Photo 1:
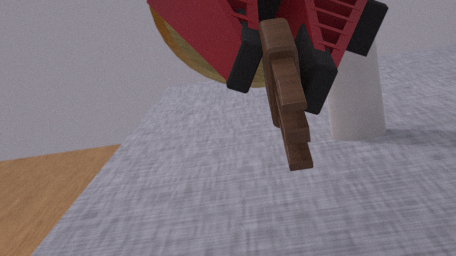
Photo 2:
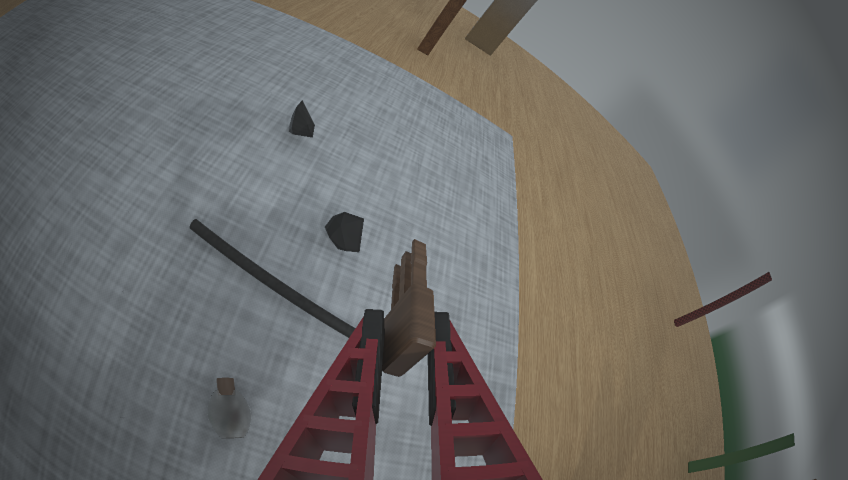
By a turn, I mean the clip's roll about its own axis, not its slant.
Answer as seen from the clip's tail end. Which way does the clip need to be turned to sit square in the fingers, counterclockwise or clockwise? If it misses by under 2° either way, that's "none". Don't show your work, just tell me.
Counterclockwise
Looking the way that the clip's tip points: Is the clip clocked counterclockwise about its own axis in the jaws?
No
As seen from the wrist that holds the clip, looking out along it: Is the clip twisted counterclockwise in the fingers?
No
